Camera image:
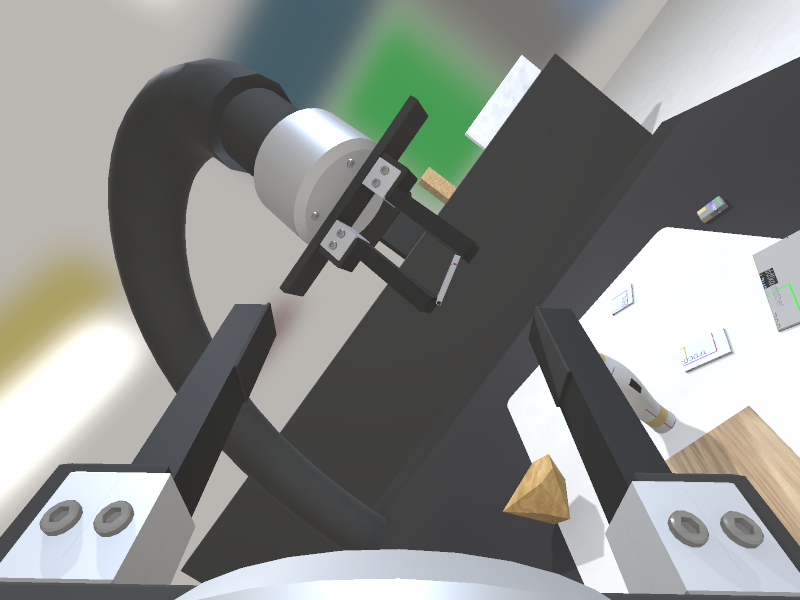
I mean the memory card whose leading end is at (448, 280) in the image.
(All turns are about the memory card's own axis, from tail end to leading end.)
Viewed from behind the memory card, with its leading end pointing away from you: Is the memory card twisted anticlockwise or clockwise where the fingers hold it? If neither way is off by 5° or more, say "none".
Clockwise
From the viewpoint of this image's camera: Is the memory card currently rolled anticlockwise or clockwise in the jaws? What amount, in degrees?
15° anticlockwise
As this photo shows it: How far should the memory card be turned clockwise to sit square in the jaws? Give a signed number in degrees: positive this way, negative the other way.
15
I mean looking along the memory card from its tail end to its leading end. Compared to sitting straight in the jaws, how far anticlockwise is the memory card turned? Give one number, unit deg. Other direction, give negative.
-15
